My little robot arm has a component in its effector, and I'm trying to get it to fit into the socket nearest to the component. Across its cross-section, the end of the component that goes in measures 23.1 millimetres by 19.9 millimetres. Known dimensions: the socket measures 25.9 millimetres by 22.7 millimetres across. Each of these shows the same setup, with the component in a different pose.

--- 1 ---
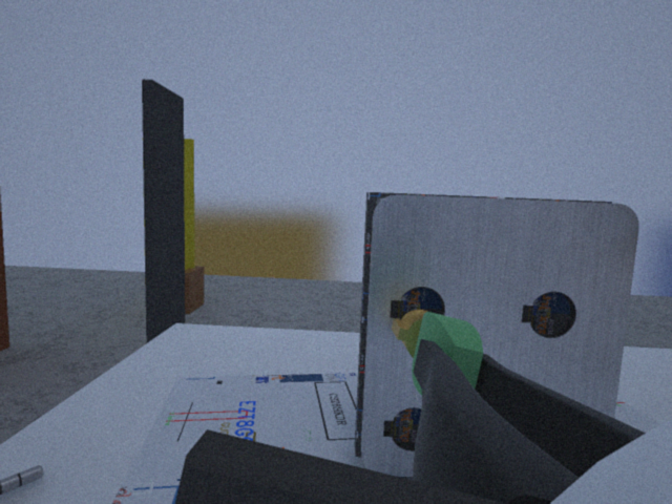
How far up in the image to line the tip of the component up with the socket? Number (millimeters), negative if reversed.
9
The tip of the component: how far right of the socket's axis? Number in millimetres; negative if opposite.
-1
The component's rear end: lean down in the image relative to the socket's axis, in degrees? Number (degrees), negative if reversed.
-7
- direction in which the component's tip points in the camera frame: [0.03, 0.00, 1.00]

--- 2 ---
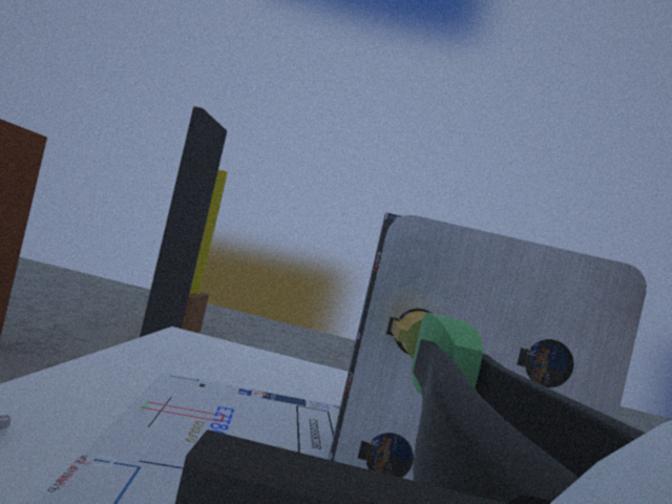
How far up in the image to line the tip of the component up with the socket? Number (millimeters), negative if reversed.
-1
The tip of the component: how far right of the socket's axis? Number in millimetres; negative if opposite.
0
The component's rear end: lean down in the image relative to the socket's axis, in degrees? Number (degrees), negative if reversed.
0
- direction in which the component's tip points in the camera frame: [0.03, 0.02, 1.00]

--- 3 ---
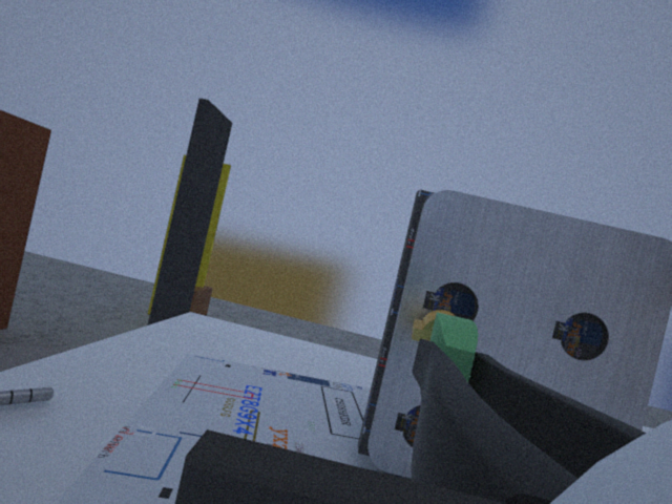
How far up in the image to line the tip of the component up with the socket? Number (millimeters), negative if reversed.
11
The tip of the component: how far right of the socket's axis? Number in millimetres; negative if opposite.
-8
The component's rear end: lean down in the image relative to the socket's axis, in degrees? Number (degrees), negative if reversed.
0
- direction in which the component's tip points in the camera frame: [0.19, 0.00, 0.98]

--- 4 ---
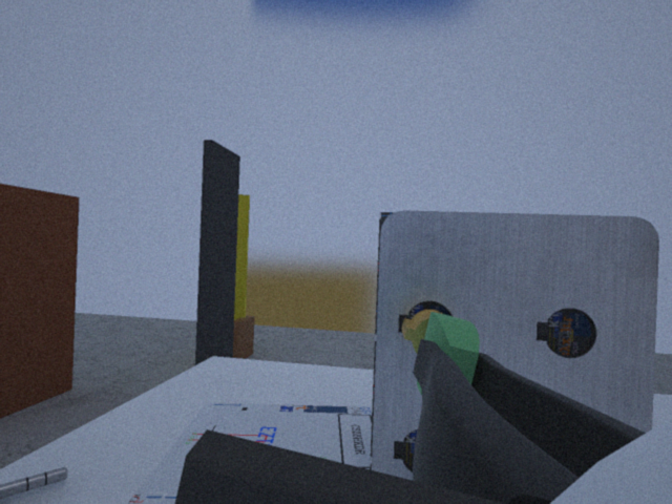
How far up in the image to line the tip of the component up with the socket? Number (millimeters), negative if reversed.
2
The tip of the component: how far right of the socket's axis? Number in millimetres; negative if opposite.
0
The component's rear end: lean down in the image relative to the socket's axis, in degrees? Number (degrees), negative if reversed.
0
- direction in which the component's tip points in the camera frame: [0.12, 0.00, 0.99]
